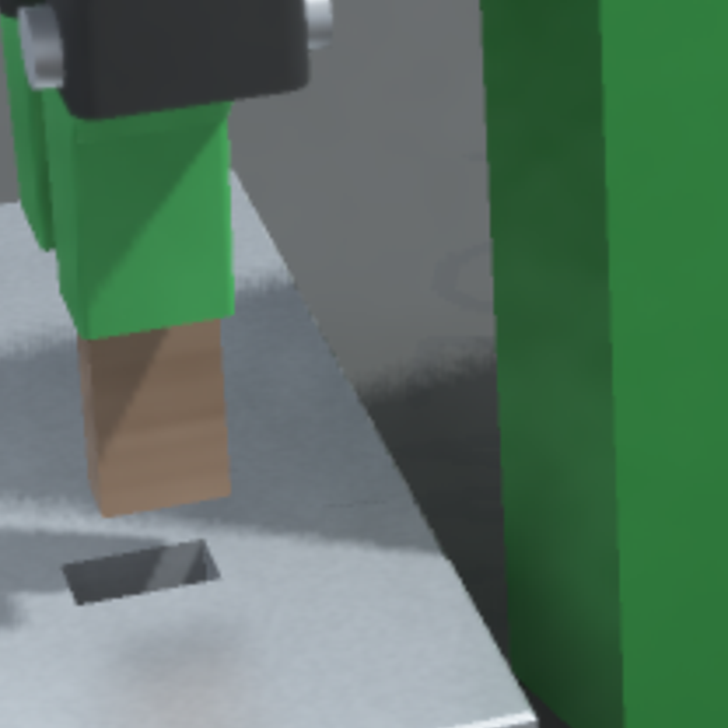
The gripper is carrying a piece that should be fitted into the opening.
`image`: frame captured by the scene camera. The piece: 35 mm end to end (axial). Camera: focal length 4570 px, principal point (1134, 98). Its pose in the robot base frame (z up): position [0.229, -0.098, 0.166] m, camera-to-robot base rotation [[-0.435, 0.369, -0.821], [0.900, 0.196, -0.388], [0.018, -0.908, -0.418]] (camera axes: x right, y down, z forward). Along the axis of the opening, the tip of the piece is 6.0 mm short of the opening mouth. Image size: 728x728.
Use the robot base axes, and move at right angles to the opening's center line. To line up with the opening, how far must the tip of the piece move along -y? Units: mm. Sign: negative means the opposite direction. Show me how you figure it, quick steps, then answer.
Move right ≈ -1.6 mm, along [-0.63, 0.78, 0.00]
Move farther from the camera ≈ 0.4 mm, along [-0.78, -0.63, 0.00]
y: -1.6 × 0.78 + 0.4 × -0.63 = -1.5 mm
So: 1.5
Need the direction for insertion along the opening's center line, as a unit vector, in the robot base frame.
[0.00, 0.00, -1.00]
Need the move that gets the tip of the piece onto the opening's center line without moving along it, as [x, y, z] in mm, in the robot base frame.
[0.7, -1.5, 0.0]
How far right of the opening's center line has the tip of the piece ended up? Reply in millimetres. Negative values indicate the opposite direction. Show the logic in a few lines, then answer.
Tip at (159, 489), opening at (141, 572)
Gap along the axis ≈ 6.0 mm
Pushed straight in, it lands at (166, 572)
Its miss has a component of 25.4 px right
Scale that way ≈ 16.06 px/mm
Offset = 25.4 / 16.06 = 1.6 mm
So: 1.6
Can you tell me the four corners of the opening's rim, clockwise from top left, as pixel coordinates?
(60, 565), (203, 538), (222, 578), (76, 606)
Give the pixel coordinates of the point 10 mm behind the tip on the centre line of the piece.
(149, 354)
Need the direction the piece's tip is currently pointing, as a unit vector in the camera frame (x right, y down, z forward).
[-0.04, 0.88, 0.47]
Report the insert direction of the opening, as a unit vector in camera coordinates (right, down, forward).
[-0.02, 0.91, 0.42]
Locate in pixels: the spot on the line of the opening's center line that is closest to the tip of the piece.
(134, 489)
